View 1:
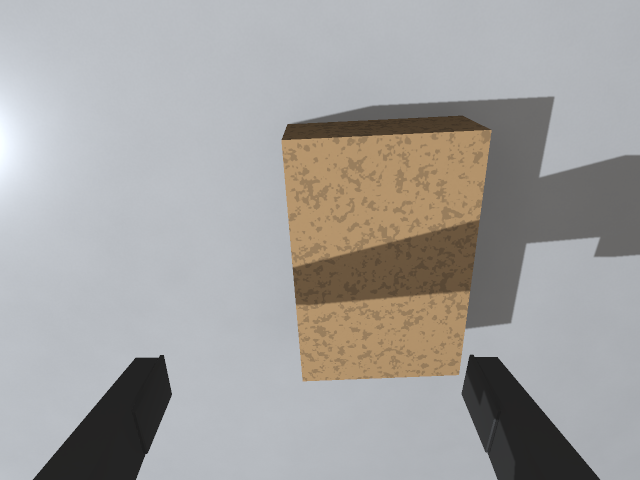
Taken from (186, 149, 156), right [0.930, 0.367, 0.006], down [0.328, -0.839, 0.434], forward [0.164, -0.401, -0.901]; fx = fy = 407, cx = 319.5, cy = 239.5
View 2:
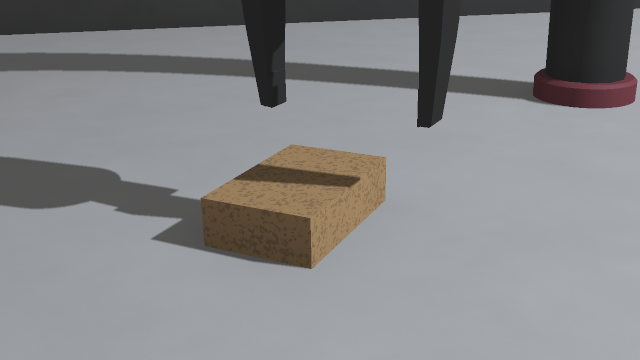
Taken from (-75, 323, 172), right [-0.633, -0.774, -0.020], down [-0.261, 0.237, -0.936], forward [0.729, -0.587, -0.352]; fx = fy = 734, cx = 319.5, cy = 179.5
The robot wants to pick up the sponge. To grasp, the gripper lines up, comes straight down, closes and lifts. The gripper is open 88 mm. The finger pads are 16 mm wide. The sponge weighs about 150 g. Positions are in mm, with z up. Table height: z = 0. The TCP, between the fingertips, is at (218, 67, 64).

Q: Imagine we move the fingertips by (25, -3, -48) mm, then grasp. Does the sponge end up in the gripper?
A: Yes.

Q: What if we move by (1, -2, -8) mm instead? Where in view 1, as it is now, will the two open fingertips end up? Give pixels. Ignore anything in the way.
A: (179, 362) and (456, 361)

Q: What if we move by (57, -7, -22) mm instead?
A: (333, 385) and (567, 385)
